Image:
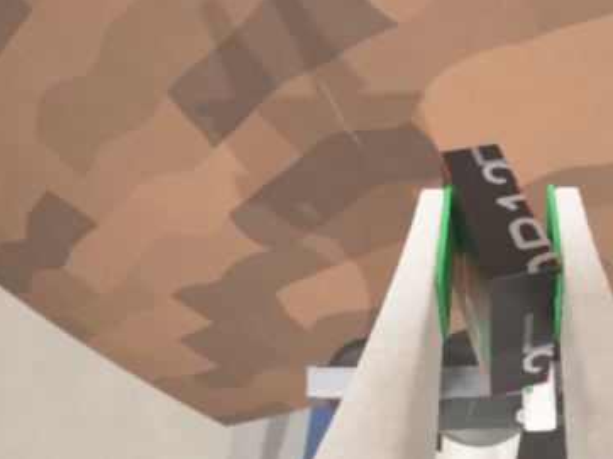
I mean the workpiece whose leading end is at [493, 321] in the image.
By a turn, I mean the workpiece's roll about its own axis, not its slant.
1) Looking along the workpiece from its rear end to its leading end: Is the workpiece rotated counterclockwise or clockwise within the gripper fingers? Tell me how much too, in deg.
counterclockwise, 16.3°

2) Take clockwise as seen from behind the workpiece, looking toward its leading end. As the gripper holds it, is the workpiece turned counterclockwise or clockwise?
counterclockwise

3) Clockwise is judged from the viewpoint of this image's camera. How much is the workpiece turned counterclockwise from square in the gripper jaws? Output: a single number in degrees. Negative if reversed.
16.3

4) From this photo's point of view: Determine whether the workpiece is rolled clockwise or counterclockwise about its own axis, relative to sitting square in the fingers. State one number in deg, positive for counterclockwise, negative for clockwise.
16.3
